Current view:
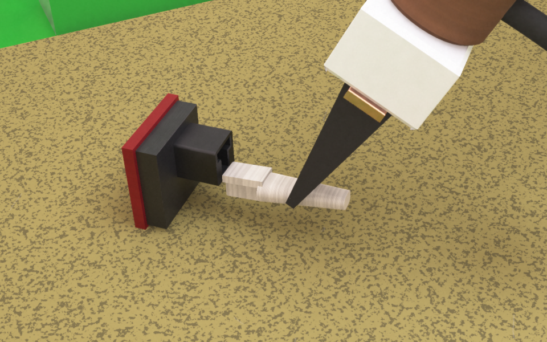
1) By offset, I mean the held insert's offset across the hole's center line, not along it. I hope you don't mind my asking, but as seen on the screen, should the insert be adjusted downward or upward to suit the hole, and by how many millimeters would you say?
Upward, 13.3 mm
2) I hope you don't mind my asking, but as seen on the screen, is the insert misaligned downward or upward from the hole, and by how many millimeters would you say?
Downward, 13.3 mm
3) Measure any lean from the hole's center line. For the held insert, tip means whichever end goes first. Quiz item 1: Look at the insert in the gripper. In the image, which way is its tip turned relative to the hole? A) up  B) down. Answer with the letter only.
B
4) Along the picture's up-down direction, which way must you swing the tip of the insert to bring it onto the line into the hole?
Upward
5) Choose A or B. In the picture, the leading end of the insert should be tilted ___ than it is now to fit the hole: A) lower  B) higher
B
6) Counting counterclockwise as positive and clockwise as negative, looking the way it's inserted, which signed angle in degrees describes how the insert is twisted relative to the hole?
-6.7°
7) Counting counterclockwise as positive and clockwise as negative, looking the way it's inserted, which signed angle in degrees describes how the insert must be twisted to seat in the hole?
6.7°
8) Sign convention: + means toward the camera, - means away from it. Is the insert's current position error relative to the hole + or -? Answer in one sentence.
The error is -.
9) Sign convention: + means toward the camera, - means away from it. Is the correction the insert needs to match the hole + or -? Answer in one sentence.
The correction is +.
